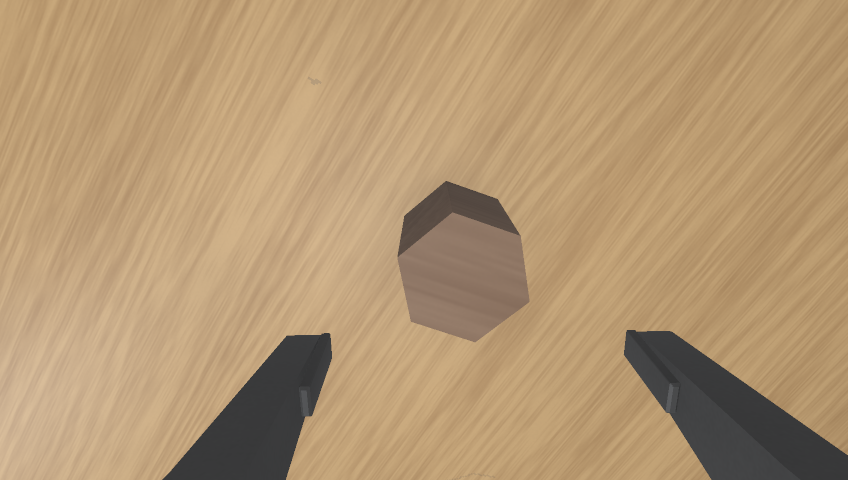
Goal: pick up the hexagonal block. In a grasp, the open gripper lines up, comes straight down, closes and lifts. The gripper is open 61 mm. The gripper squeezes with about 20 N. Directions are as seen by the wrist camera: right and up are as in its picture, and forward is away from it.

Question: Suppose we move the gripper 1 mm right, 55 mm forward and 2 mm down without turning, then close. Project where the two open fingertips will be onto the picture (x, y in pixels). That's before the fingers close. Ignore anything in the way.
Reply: (365, 314) and (557, 312)

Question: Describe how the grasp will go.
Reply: A finger catches its edge, and pushes it aside.
